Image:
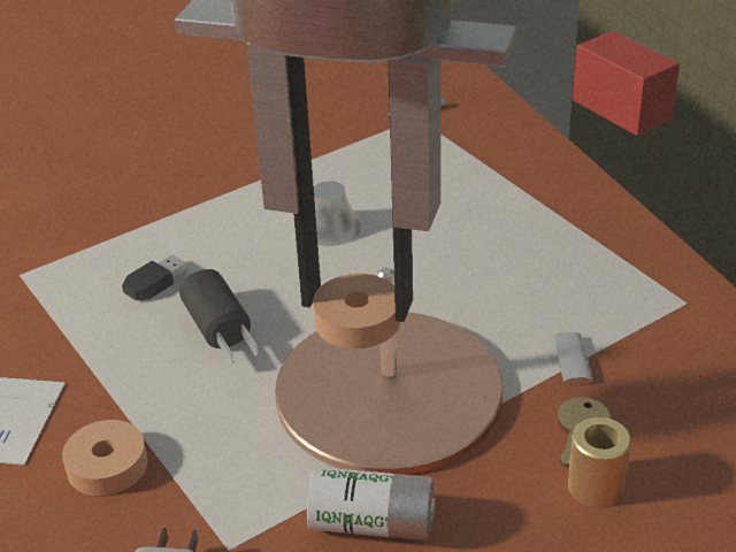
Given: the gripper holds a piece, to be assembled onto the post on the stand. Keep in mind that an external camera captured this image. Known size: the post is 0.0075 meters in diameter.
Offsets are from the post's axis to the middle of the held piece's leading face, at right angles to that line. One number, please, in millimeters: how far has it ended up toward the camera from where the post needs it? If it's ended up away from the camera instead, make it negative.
+41 mm
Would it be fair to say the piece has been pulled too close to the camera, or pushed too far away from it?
pulled
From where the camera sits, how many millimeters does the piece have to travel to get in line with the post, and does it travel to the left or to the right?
13 mm, to the right
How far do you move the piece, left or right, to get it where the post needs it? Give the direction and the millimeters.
13 mm right
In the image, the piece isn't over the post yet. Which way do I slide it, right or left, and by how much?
Right, 13 mm
